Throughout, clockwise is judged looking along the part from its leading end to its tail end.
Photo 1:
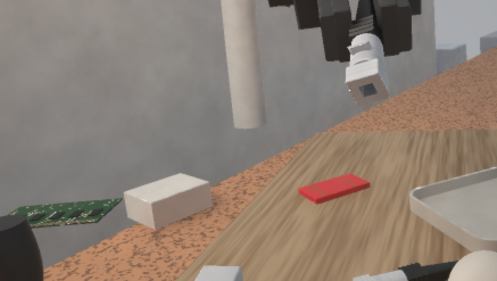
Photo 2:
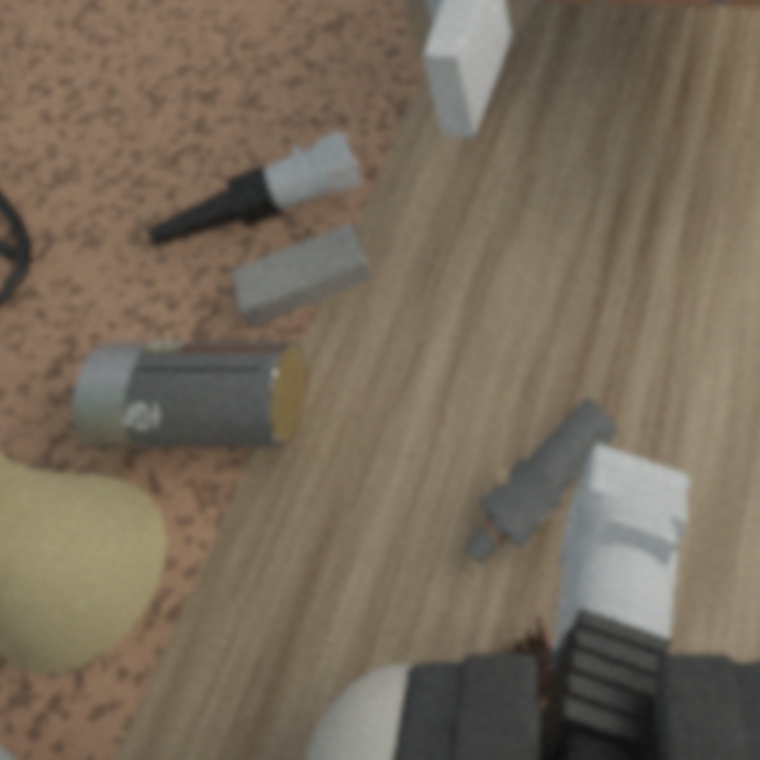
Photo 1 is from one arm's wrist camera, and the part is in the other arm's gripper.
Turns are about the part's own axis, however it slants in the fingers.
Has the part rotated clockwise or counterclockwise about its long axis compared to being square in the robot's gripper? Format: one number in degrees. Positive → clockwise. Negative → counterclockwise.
-17.4
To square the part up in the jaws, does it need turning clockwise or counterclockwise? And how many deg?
17.4° clockwise
